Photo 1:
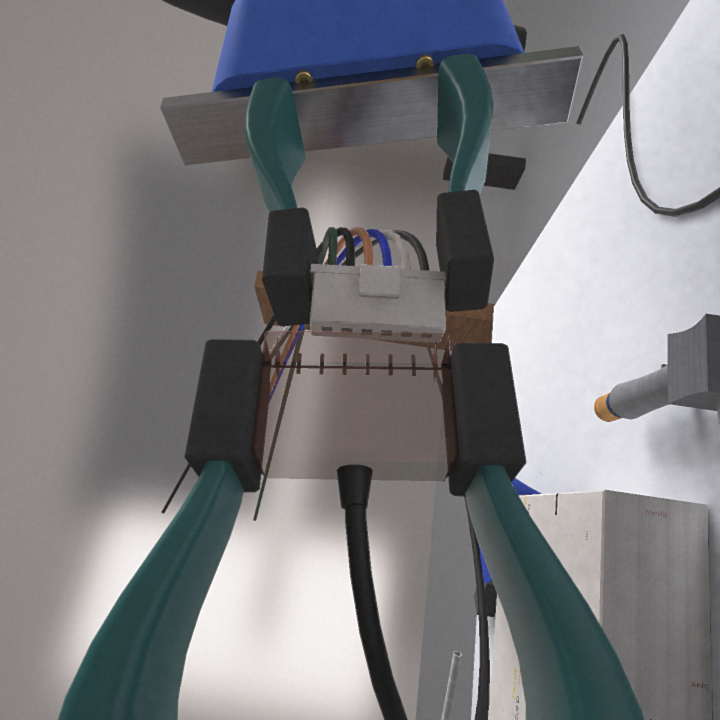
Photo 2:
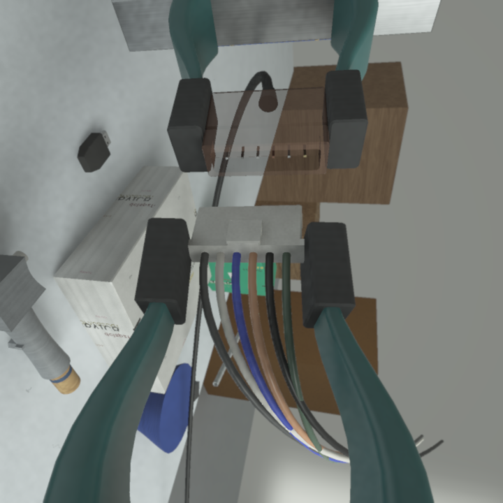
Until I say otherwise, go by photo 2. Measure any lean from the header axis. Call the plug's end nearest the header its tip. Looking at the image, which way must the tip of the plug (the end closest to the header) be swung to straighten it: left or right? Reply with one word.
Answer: left

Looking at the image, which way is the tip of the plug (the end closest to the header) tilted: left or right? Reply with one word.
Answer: right

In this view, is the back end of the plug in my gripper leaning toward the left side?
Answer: Yes

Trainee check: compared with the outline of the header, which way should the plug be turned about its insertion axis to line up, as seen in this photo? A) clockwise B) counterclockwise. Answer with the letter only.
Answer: A

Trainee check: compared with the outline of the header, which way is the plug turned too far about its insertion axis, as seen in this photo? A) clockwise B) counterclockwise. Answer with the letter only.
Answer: B

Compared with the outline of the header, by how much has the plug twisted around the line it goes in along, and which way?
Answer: Anticlockwise, 2°.

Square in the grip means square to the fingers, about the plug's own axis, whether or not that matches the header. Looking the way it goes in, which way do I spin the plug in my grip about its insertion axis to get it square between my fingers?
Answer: Clockwise

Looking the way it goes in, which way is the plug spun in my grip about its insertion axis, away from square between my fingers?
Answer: Counterclockwise

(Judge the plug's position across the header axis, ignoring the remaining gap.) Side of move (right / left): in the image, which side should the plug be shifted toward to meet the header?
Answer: Right

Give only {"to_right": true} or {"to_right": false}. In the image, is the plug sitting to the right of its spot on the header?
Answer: {"to_right": false}

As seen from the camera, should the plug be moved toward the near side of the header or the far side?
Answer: near

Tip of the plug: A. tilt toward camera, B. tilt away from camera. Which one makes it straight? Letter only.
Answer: A

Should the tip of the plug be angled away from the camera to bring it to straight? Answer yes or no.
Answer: no

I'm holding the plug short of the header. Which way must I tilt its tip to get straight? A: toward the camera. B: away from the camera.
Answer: A
